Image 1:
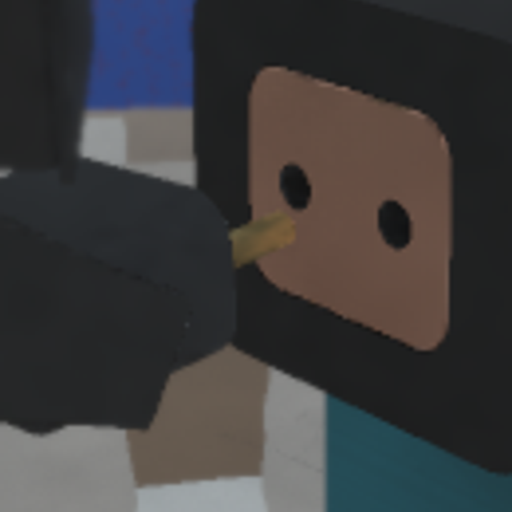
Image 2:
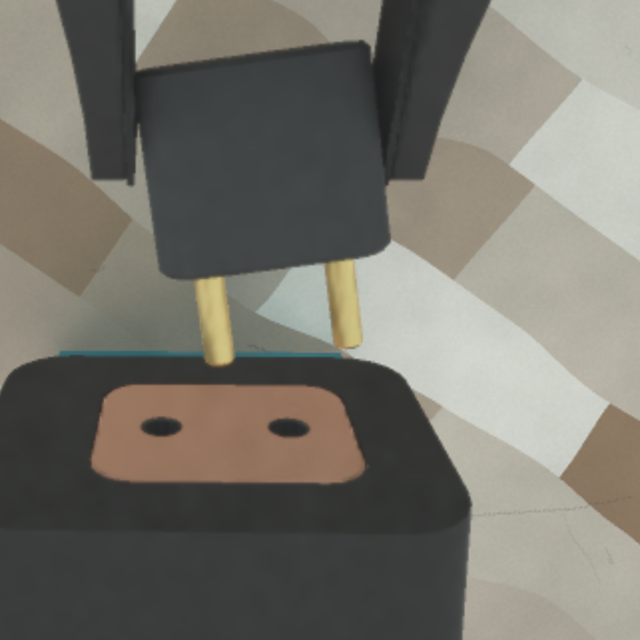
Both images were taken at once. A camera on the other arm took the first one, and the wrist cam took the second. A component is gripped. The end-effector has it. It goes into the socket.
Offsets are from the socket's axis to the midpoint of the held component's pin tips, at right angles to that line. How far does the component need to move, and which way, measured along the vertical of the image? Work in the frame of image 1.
3.1 mm toward the bottom

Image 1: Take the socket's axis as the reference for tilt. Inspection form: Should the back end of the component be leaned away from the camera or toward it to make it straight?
The back end should be leaned 6° away from the camera.

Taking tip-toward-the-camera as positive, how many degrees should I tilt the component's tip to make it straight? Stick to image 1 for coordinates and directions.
6 degrees

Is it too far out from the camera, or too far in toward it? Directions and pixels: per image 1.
Too far out from the camera, 8.0 mm.

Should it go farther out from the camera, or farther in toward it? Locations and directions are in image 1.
Farther in toward the camera, 8.0 mm.

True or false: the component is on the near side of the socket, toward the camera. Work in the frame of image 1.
False

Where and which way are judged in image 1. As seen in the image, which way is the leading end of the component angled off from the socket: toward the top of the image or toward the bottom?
top

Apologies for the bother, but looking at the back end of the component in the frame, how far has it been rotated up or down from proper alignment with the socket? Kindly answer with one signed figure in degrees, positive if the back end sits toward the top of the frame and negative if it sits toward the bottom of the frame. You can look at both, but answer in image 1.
-6°

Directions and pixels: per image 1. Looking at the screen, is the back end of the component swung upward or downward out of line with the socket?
downward
